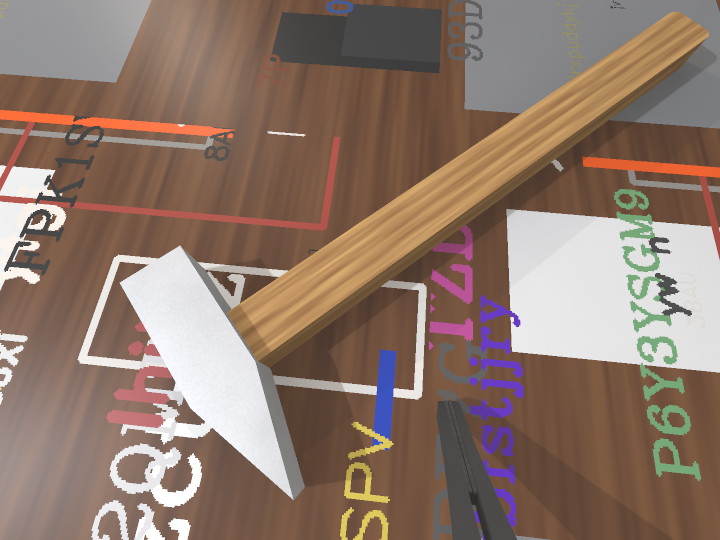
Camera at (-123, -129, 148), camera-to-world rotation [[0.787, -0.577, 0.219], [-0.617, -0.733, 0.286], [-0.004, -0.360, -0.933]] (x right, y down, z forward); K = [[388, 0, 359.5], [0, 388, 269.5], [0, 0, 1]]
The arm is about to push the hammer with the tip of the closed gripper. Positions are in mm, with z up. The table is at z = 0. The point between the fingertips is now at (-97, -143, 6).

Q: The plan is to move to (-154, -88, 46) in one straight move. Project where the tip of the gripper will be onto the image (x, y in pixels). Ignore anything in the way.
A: (169, 366)

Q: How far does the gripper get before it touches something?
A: All the way
